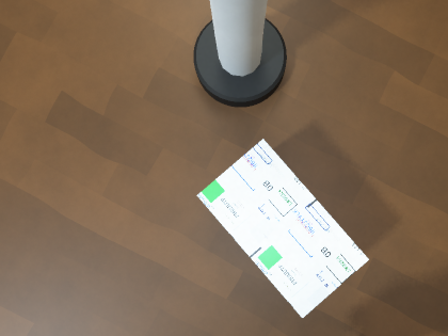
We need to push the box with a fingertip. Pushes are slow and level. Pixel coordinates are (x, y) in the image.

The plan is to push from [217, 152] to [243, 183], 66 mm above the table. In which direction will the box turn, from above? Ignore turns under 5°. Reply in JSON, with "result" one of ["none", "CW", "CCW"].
{"result": "none"}
